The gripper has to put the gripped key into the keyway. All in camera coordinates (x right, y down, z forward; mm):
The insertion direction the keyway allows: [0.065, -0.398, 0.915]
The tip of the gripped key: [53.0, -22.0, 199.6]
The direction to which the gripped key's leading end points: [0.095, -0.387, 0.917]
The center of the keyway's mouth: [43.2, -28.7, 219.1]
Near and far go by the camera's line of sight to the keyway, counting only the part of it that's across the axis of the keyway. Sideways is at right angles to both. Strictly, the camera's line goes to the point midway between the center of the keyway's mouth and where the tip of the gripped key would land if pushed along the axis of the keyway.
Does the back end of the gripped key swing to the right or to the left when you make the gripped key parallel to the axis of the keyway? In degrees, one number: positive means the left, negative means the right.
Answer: -1
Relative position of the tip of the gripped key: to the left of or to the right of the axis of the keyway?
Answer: right
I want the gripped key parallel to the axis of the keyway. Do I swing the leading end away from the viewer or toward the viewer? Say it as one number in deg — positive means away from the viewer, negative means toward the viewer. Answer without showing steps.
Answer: -1
